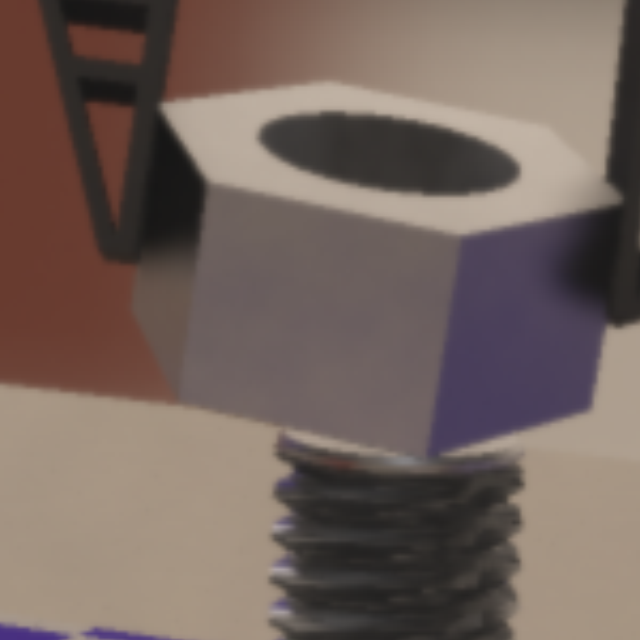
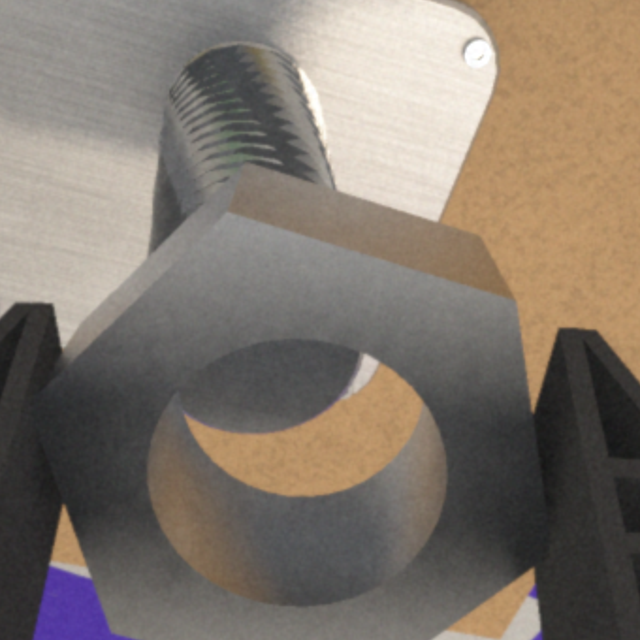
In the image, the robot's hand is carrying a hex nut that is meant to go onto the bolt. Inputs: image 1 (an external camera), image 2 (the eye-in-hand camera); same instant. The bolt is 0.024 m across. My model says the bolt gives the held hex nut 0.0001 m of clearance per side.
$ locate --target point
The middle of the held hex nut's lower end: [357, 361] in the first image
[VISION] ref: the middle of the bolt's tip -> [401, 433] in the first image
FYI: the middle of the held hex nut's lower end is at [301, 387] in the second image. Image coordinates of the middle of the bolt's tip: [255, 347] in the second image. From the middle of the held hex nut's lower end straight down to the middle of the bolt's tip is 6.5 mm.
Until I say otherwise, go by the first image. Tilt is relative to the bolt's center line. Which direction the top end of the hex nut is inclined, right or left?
It is inclined to the right.
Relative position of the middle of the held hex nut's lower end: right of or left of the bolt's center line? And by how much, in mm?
left, 4.4 mm
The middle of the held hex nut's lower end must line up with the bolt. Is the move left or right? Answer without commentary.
right
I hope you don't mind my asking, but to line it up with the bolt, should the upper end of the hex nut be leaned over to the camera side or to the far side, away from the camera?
Far side
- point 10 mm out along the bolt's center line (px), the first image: [406, 326]
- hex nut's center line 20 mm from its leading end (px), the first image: [389, 156]
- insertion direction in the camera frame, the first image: [-0.05, 1.00, 0.03]
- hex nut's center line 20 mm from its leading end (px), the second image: [296, 479]
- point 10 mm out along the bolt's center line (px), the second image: [258, 403]
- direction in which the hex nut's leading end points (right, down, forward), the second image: [0.03, -0.44, 0.90]
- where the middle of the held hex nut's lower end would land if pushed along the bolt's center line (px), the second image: [297, 352]
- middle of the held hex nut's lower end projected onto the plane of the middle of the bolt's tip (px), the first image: [354, 431]
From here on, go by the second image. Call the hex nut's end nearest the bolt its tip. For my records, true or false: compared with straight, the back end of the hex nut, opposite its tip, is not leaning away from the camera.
True
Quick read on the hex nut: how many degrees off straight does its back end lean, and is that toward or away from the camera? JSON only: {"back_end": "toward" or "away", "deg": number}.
{"back_end": "toward", "deg": 13}
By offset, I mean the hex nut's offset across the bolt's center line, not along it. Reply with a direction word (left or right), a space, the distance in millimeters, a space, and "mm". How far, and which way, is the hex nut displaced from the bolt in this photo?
right 4.3 mm
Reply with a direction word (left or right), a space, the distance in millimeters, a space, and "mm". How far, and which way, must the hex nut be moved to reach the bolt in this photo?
left 4.3 mm
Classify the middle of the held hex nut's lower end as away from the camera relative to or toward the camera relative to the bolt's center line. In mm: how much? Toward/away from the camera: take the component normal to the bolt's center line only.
away, 1.0 mm
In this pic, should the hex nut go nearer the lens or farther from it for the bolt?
Nearer
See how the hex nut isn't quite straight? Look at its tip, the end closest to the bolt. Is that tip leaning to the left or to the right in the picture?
Right
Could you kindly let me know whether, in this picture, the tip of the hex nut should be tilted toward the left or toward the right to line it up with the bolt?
The tip should be tilted toward the left.
